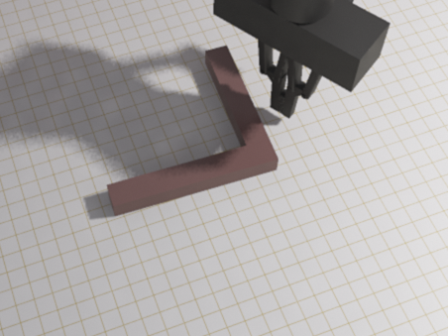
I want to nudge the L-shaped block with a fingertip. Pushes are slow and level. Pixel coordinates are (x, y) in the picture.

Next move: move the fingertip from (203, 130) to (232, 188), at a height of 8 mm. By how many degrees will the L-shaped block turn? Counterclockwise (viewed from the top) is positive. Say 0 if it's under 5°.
0
